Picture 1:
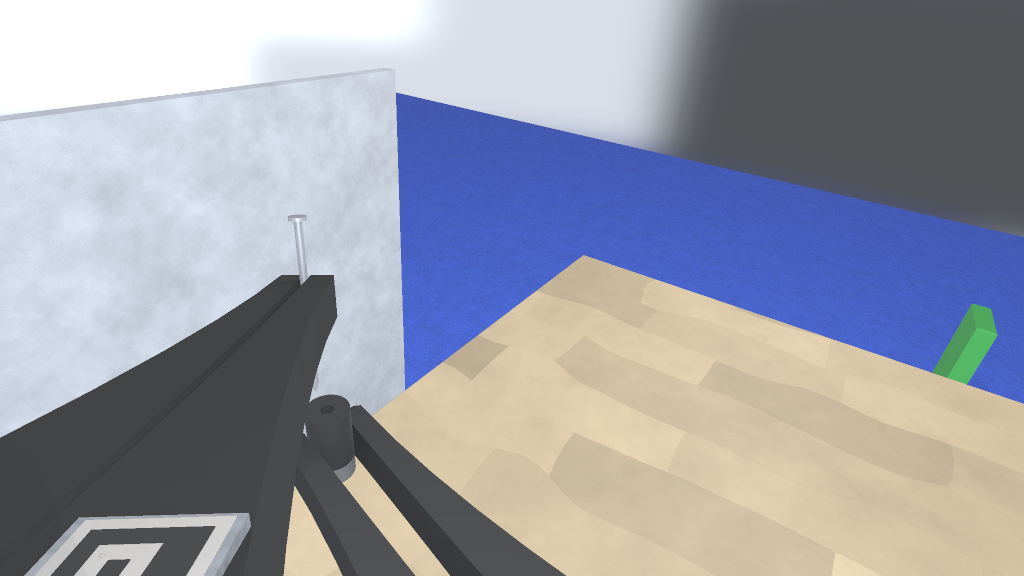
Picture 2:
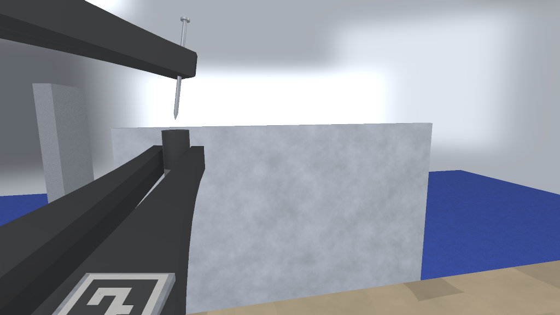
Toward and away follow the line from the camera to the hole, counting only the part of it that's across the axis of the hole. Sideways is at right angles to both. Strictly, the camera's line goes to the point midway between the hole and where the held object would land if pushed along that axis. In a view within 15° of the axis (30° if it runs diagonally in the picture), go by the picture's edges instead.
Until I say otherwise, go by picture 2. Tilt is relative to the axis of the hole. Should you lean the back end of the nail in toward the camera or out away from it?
toward
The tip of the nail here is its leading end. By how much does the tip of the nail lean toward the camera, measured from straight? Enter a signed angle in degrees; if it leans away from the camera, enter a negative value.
8°
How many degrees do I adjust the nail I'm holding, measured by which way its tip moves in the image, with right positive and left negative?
9°
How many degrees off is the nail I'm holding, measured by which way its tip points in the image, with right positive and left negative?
-9°
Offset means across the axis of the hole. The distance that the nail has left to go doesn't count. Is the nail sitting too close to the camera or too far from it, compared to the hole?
Too far
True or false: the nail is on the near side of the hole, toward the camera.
False
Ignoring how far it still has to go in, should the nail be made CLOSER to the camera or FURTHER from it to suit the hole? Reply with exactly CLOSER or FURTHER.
CLOSER
